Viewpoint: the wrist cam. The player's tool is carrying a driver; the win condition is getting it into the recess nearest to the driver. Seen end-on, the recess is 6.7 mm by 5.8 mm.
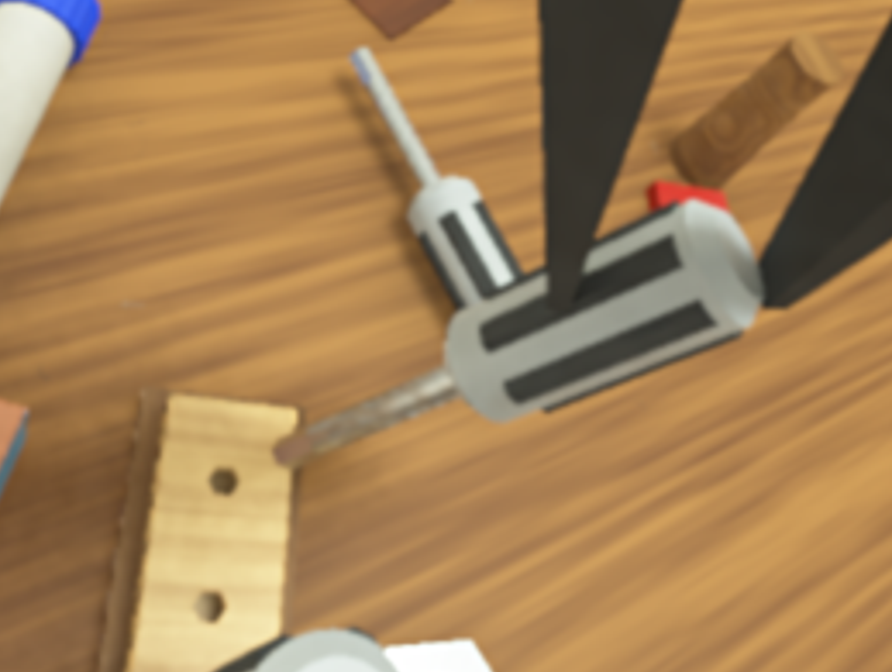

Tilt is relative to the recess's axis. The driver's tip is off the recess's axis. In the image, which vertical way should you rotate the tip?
Up
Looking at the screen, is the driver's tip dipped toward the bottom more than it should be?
Yes
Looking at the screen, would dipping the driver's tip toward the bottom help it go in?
No
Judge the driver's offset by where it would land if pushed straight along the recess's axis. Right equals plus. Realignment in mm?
-7 mm
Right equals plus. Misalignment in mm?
7 mm
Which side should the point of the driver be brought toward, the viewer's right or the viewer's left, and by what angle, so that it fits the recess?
The viewer's right, 27.0°
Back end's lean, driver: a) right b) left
a
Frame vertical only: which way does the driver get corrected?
Toward the bottom
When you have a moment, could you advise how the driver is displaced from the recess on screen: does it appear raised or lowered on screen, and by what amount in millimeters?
Raised, 1 mm
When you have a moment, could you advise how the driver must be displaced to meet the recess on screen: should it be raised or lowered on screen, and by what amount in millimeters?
Lowered, 1 mm
